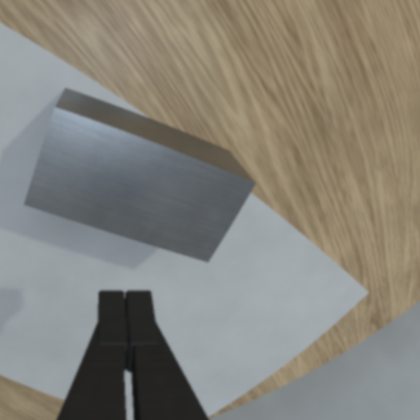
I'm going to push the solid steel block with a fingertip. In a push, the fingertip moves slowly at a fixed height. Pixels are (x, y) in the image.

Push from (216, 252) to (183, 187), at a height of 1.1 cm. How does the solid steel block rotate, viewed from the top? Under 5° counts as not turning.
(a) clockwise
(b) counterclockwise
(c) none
b
